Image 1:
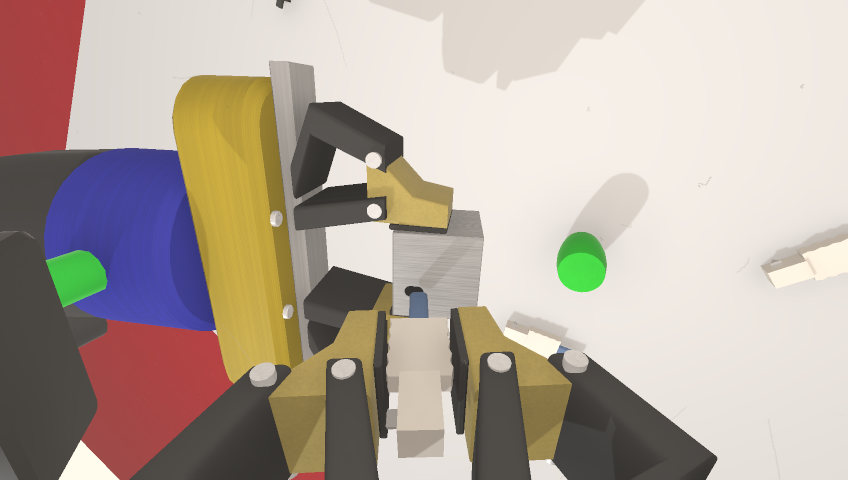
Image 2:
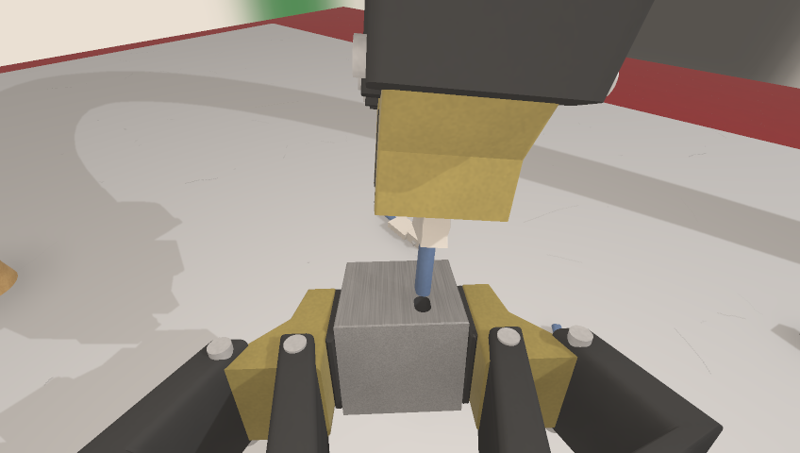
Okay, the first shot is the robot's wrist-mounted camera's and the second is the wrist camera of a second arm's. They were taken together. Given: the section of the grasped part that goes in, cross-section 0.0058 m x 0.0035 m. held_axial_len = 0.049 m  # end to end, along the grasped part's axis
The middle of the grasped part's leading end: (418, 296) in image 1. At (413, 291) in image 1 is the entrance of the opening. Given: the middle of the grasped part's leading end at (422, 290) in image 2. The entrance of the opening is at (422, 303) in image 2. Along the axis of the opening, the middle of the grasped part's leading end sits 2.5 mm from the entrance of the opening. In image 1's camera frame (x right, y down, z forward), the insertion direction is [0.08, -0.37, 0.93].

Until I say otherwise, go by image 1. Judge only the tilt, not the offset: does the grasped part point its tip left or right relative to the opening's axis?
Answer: Left

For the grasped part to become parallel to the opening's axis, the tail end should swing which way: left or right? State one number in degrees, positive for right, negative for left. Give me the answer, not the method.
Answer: -7

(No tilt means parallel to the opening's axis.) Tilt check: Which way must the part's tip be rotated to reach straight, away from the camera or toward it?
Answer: The tip must be rotated 4° away from the camera.

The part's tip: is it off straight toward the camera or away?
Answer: Toward, by 4°.
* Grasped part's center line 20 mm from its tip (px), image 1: (419, 340)
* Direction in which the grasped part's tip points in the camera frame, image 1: [-0.02, -0.46, 0.89]
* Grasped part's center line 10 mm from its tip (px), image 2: (426, 251)
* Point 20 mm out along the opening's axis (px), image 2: (423, 227)
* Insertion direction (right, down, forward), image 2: [0.01, 0.91, 0.41]
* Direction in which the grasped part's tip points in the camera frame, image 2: [-0.08, 0.95, 0.31]
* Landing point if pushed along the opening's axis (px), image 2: (422, 299)
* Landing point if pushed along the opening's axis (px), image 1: (419, 292)
